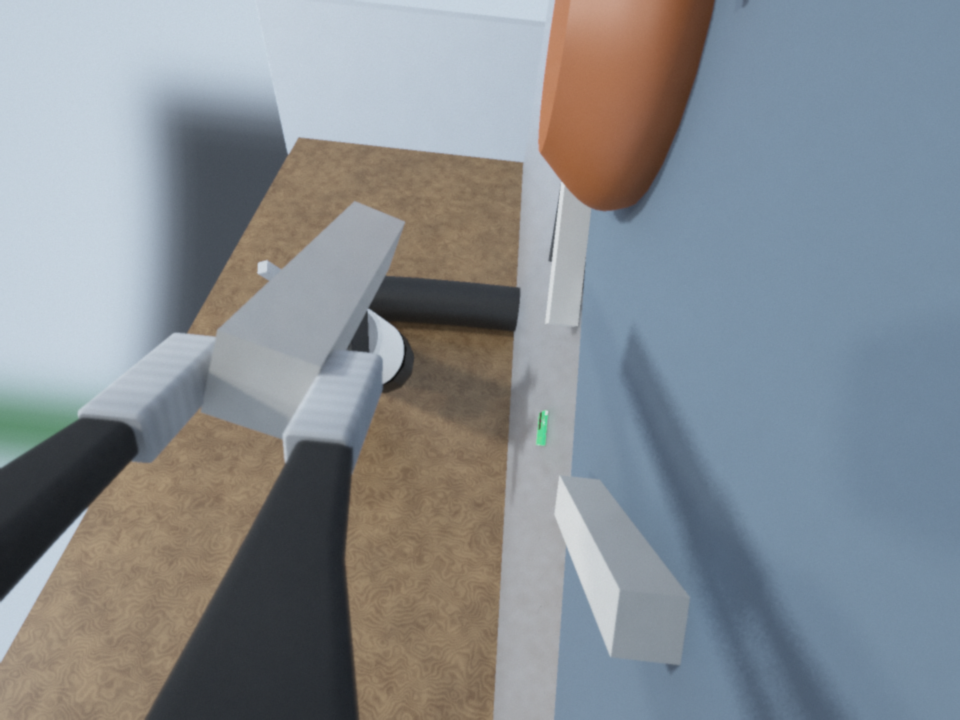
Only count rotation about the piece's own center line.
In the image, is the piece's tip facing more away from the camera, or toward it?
Away
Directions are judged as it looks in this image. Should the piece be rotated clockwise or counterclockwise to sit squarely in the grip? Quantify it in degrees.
Counterclockwise, 17°
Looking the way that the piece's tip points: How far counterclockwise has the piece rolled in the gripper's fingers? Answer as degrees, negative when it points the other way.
-17
